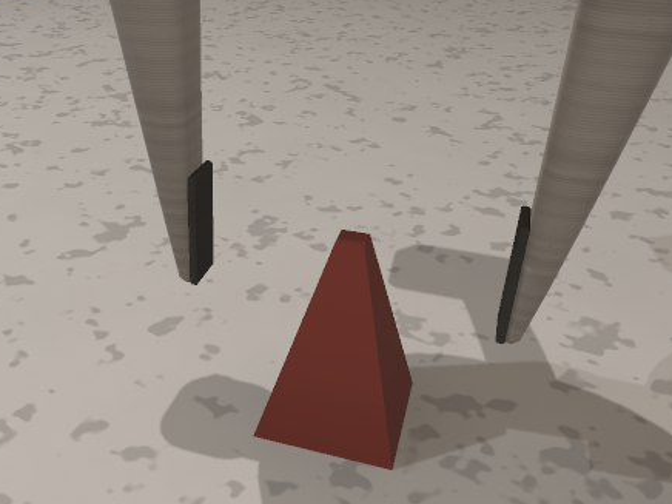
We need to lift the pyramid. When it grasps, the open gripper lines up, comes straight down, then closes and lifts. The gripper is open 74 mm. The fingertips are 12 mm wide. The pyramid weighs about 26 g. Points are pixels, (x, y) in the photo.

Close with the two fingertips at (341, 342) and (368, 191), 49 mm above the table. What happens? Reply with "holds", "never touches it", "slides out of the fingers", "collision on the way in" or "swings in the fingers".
holds
